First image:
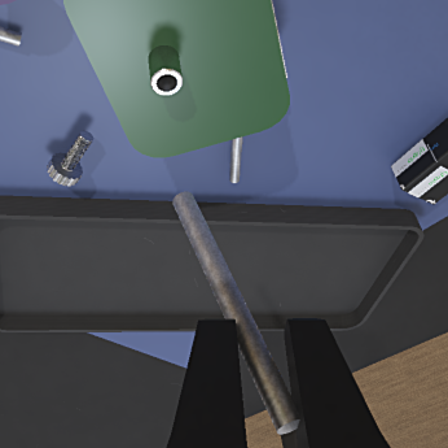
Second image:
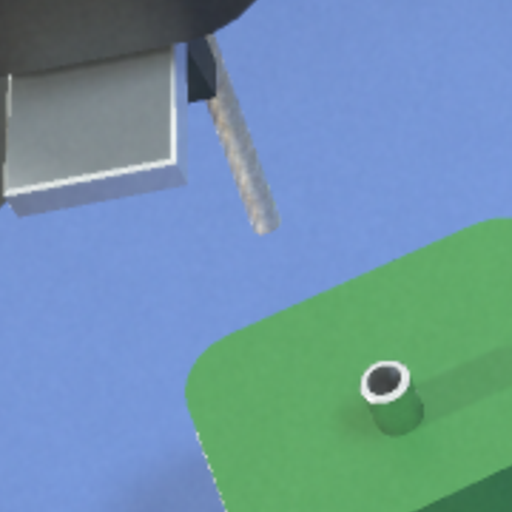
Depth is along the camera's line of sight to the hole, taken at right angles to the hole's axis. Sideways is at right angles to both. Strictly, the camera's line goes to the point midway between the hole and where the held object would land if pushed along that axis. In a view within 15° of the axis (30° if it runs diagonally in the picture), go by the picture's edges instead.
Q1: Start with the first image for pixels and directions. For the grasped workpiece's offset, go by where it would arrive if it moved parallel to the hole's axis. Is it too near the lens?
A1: Yes
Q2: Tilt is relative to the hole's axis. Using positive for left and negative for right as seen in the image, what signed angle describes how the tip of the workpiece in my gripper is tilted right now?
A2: 13.6°
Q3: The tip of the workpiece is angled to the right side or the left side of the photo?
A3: It is angled to the left side.
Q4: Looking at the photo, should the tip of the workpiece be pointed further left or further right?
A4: It should be pointed further right.
